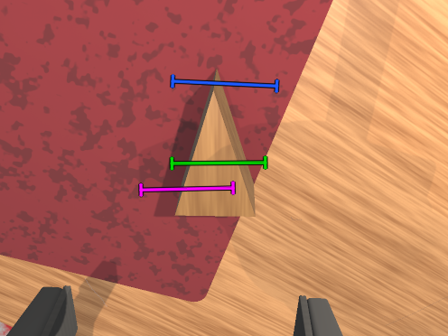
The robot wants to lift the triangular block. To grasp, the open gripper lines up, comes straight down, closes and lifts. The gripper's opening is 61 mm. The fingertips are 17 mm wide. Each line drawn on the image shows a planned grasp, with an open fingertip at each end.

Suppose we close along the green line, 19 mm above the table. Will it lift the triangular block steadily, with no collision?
Yes.
